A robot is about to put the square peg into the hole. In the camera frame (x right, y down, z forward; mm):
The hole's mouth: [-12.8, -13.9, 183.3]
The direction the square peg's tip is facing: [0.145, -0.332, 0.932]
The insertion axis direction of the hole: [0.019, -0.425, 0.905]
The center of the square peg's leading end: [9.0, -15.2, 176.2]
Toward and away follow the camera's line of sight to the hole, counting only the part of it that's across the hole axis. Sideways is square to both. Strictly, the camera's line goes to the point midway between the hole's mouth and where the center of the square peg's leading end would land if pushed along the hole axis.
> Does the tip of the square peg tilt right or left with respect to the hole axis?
Right
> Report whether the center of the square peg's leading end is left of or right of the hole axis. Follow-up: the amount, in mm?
Right, 21.5 mm
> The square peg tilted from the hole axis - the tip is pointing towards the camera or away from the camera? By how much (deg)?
Away, 5°
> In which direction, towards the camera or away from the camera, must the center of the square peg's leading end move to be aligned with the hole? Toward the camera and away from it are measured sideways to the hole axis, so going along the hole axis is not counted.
Away
